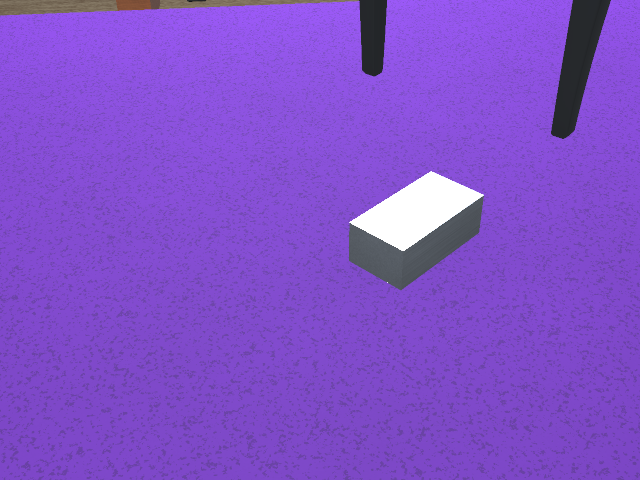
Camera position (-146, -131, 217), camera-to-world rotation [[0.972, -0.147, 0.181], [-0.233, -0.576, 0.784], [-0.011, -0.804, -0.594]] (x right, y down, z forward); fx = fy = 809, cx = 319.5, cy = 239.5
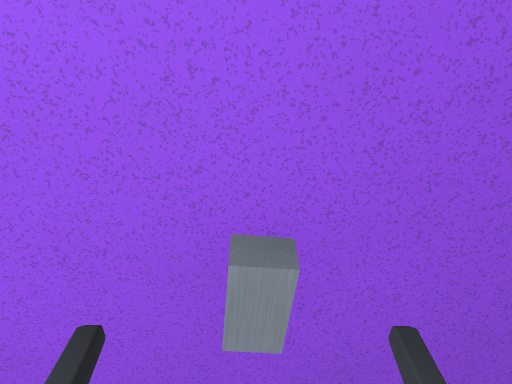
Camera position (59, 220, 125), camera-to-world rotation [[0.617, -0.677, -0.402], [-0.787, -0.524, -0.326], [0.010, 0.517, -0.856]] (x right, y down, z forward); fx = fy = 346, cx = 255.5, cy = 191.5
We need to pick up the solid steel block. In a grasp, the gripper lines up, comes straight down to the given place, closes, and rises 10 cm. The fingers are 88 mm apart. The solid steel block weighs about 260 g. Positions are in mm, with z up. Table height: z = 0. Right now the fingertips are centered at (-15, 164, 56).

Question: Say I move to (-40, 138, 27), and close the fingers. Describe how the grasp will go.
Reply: The fingers miss it, and close on air.

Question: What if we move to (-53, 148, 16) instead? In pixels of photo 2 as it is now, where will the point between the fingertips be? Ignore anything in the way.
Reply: (227, 313)

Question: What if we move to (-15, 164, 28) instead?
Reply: (248, 266)

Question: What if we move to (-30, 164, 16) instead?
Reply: (228, 269)

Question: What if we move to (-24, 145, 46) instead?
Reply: (275, 341)

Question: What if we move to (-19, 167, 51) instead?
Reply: (233, 321)

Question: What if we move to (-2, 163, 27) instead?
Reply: (272, 247)

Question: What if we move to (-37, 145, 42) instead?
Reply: (253, 350)
